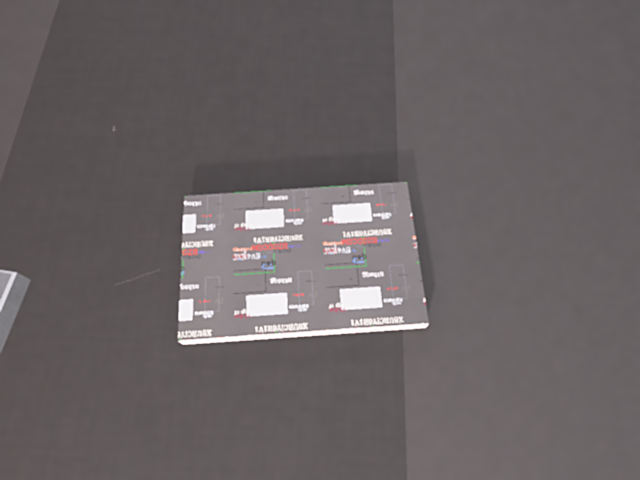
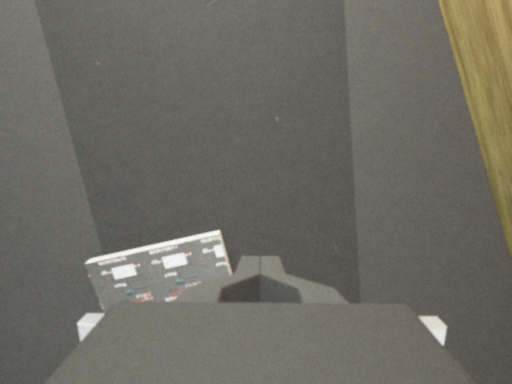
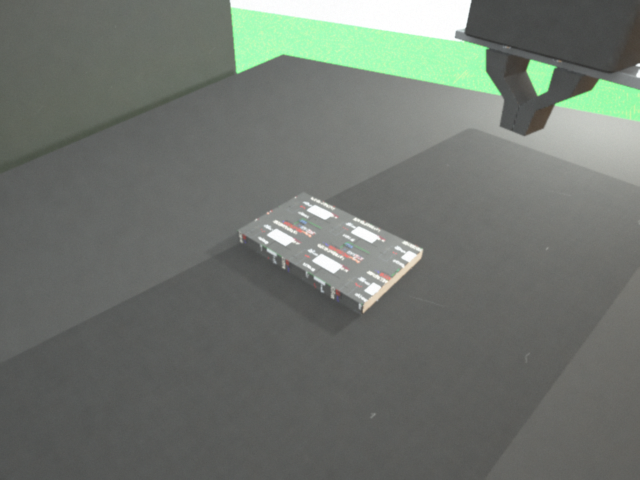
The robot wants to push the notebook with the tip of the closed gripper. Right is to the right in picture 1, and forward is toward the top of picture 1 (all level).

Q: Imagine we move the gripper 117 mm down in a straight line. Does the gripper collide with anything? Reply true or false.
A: false
